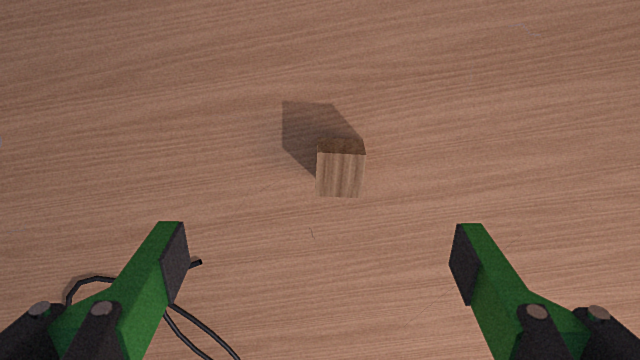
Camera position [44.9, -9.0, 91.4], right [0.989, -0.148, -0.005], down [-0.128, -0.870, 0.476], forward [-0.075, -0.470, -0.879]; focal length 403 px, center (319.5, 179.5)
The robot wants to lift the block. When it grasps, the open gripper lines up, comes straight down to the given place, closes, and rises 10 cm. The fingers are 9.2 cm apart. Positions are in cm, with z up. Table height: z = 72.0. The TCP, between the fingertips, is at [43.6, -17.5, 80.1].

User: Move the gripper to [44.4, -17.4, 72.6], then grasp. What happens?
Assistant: It's held firmly, and lifts cleanly.

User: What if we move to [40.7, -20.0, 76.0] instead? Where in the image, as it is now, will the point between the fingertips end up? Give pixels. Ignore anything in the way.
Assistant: [266, 240]

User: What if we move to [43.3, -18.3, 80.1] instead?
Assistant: [315, 262]

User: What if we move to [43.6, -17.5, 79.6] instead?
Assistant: [319, 234]

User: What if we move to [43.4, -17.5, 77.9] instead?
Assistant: [315, 210]

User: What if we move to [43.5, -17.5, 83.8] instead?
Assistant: [314, 330]

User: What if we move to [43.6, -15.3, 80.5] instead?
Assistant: [309, 196]

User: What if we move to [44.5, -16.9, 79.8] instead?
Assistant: [344, 221]
